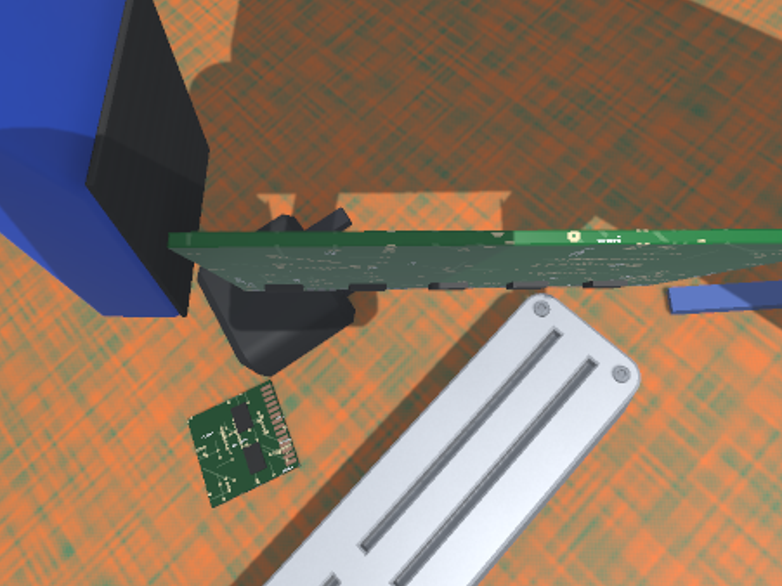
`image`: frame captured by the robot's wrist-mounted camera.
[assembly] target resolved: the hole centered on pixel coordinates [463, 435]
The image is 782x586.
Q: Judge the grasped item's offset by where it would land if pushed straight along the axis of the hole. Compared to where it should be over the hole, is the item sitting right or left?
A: right

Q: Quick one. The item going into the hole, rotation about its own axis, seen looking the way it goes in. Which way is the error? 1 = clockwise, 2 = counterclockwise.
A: 1

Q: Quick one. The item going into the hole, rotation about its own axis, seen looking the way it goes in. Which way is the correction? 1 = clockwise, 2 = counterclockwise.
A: 2

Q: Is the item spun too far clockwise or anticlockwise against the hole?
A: clockwise

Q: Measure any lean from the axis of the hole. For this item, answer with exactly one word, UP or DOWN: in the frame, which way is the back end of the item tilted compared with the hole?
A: DOWN

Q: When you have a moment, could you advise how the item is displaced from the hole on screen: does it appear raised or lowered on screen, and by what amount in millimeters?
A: Raised, 17.6 mm

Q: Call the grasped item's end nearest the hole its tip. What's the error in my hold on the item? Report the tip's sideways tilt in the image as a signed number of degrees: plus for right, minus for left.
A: -15°

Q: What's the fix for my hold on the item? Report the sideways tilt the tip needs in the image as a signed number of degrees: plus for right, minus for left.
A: 15°
